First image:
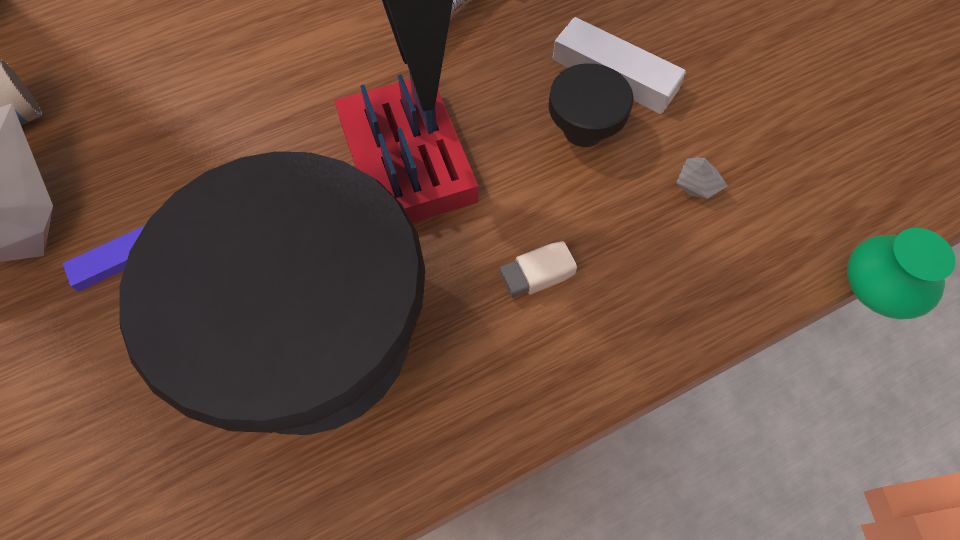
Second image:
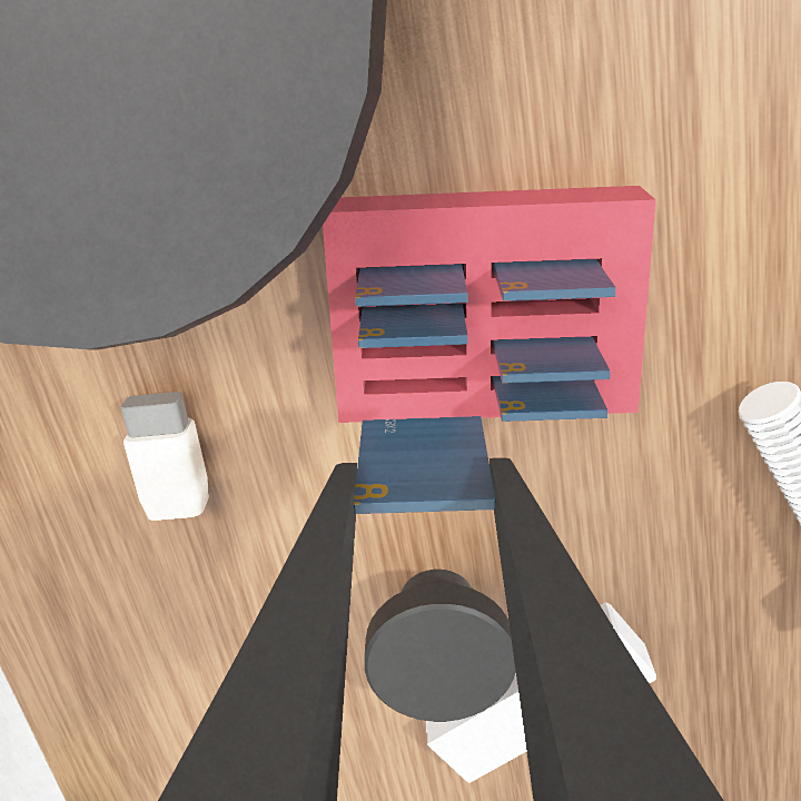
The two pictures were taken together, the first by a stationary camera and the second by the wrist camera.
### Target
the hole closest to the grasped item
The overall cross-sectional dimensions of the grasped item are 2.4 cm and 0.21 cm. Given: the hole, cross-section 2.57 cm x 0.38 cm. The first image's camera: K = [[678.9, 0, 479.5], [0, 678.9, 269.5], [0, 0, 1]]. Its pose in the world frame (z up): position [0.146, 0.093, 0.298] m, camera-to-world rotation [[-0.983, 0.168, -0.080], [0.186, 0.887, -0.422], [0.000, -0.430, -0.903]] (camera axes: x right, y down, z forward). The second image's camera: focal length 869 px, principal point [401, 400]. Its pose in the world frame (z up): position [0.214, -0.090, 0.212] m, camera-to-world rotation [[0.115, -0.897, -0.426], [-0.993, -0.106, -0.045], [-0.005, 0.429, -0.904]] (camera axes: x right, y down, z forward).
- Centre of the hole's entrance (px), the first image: [428, 165]
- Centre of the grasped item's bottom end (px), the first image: [422, 113]
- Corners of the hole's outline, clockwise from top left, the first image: [417, 146], [424, 144], [440, 184], [433, 187]
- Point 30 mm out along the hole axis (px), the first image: [424, 127]
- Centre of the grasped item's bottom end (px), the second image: [421, 422]
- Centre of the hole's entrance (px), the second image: [413, 349]
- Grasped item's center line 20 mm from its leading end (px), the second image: [423, 471]
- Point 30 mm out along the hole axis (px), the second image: [414, 403]
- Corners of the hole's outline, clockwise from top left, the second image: [360, 344], [466, 340], [466, 355], [361, 358]
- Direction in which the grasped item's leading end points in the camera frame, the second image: [0.01, -0.43, 0.90]
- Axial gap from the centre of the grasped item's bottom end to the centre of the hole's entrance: 38.8 mm
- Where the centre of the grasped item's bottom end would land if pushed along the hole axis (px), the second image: [419, 350]
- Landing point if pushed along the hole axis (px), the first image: [428, 163]
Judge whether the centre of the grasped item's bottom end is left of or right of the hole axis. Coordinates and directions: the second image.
Right
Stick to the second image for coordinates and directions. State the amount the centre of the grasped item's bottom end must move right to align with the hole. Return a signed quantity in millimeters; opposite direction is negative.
-1.3
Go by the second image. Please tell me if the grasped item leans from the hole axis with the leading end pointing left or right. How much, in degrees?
0°
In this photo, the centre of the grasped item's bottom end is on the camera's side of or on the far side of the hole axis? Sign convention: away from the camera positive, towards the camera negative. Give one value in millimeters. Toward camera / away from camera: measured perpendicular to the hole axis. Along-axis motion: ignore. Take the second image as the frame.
0.1
